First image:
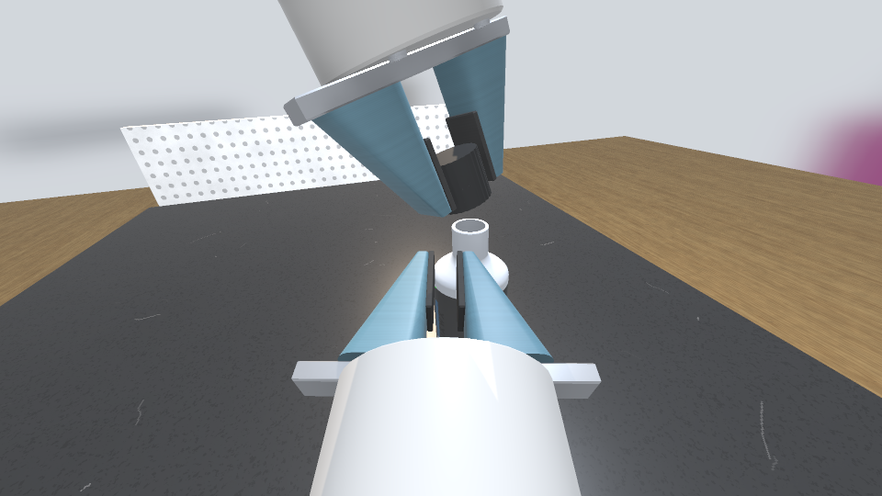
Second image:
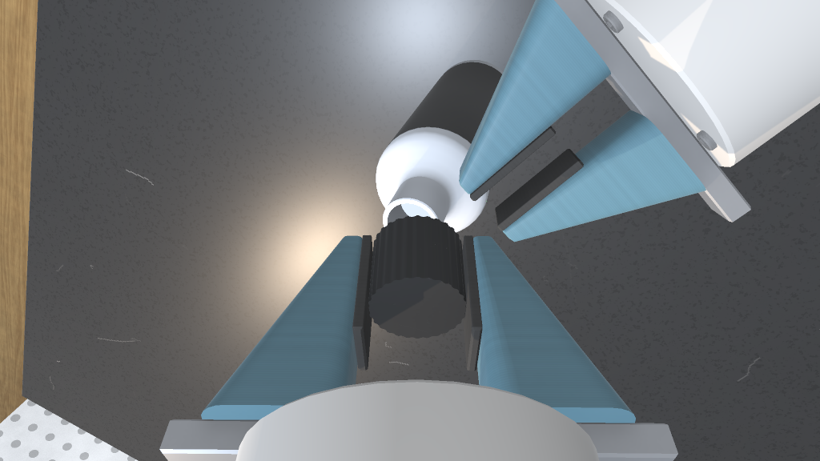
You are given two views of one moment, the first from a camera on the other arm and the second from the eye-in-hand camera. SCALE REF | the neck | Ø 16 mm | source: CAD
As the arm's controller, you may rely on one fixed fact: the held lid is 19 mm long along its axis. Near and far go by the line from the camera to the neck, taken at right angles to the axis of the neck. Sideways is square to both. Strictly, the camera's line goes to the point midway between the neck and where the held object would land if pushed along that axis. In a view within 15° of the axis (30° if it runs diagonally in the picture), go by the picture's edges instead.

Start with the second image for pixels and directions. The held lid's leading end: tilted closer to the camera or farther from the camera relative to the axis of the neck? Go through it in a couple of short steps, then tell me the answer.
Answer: Leading end at (417, 248)
10 mm back along its center line: (417, 279)
If it were straight, that would be at (406, 271)
The difference has a component of 3.2 px farther from the camera
At about 3.34 px/mm, that's 3.2 / 3.34 = 1.0 mm
Its back end leans asin(1.0 / 10) = 6° that way, so its leading end points closer to the camera
Final answer: Closer

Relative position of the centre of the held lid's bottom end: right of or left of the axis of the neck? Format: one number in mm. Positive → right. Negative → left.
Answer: 4.3

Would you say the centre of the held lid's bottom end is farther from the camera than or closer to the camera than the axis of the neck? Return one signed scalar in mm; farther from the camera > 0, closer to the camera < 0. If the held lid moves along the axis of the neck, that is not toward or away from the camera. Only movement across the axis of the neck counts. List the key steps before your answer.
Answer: The second image: leading end at (417, 248), neck at (410, 224)
The first image: leading end at (464, 200), neck at (470, 225)
Let g be the gap along the axis, d the offset away from the second image's camera, and s the offset to the right in the second image
s ≈ 4.3 mm
In the second image it looks 4.4 mm out along the axis: 0.57 g + 0.82 d - 0.02 s = 4.4
In the first image it looks 10.0 mm out along the axis: 0.91 g + 0.38 d - 0.19 s = 10.0
Solving: g = 13.5 mm, d = -3.9 mm
Final answer: -3.9
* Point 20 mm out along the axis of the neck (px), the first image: (470, 180)
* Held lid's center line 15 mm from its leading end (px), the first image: (452, 165)
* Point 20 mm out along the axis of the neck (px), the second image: (388, 266)
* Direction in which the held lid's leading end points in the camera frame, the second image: [0.01, -0.69, 0.72]
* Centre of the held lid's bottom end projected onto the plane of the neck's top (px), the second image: (430, 220)
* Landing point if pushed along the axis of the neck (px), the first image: (465, 231)
